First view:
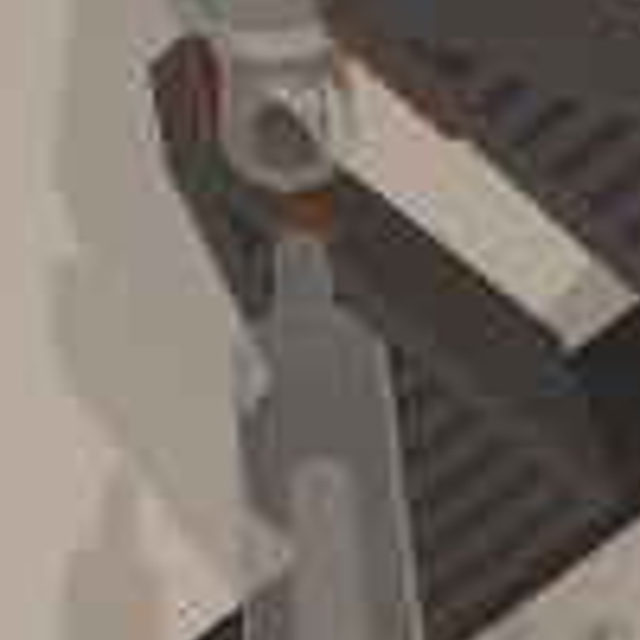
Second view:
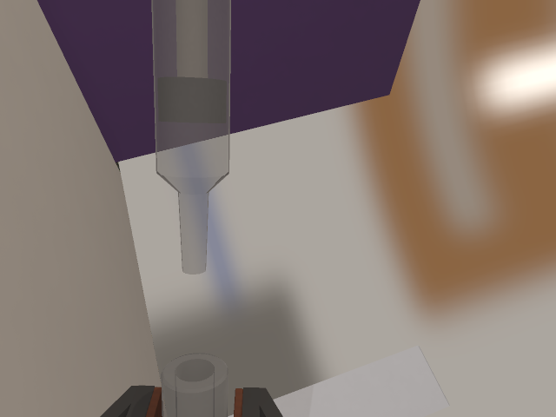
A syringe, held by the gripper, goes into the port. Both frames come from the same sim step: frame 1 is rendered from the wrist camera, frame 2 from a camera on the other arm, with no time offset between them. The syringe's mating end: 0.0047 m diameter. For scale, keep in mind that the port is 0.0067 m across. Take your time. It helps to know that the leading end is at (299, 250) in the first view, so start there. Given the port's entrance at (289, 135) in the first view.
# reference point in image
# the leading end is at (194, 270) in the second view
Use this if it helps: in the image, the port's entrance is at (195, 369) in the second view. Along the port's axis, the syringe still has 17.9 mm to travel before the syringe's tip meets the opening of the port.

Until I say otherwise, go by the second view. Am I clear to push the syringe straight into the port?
Yes. It's lined up and straight, so slide it straight in.
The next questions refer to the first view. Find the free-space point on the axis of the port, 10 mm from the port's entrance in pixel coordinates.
(294, 197)
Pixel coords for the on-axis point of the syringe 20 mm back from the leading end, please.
(312, 401)
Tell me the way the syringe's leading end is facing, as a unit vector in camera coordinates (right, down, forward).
[0.01, -0.51, 0.86]
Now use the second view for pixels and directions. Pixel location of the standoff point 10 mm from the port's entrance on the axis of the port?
(194, 315)
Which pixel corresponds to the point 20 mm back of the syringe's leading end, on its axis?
(193, 144)
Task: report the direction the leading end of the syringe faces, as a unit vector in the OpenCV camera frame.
[-0.03, 0.98, 0.21]
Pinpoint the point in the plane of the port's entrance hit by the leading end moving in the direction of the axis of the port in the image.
(195, 369)
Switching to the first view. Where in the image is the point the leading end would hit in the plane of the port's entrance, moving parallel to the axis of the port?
(289, 135)
